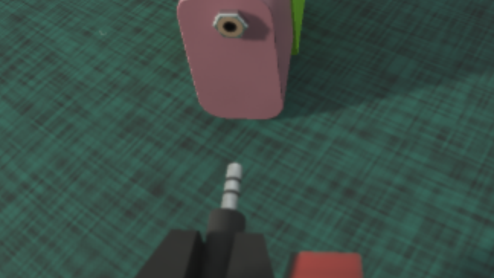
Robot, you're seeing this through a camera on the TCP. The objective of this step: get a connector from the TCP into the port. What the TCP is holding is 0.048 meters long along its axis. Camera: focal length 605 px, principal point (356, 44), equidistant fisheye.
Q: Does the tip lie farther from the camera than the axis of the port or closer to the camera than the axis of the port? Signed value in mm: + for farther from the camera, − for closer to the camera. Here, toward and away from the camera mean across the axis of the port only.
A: 2.9
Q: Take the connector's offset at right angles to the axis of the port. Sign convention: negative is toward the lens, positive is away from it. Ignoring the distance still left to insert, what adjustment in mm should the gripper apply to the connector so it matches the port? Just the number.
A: -2.9
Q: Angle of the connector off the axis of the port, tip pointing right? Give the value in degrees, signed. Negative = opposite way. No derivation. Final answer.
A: -0.8
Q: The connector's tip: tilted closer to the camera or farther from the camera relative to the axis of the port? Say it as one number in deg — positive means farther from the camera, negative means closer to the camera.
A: 1.6
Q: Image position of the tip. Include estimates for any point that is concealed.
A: (235, 166)
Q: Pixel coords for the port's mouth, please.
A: (230, 26)
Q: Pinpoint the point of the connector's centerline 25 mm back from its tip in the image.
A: (221, 262)
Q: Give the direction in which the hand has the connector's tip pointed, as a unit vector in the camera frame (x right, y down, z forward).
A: [0.00, -0.66, 0.75]
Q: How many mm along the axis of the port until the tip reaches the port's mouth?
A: 41.7 mm
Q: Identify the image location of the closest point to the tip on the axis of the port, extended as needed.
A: (199, 150)
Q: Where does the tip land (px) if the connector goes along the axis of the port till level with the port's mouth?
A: (259, 42)
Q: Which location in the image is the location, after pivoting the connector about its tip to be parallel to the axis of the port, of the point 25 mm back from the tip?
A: (219, 263)
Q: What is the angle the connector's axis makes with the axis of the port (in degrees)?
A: 1.8°
